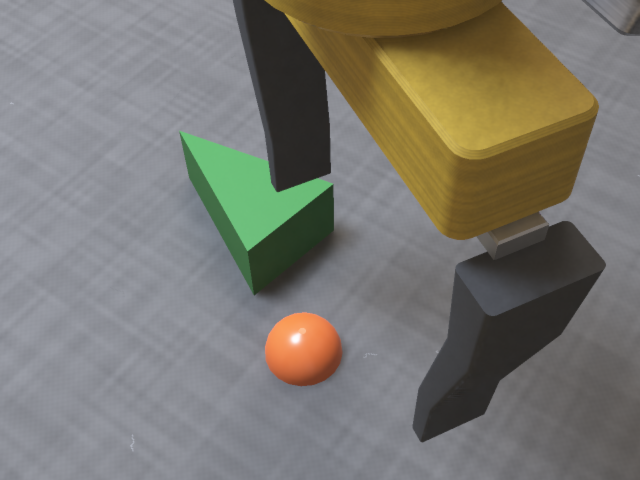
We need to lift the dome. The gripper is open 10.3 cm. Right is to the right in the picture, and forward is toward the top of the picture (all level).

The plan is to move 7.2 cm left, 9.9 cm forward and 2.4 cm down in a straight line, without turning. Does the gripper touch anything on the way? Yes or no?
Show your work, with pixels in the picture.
Path of the gripper's tip: (367, 285) to (191, 132)
Height above the table: 6.4 cm to 4.0 cm
Nothing is in the way.
Answer: No
